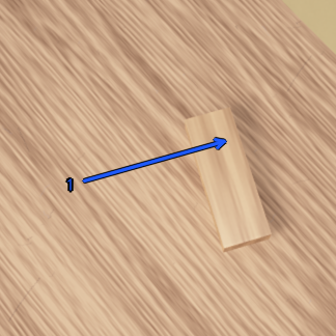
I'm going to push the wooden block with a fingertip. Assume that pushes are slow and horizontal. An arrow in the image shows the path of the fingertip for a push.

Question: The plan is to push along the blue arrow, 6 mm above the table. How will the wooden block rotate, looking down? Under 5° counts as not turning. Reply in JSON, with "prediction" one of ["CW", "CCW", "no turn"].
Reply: {"prediction": "CW"}
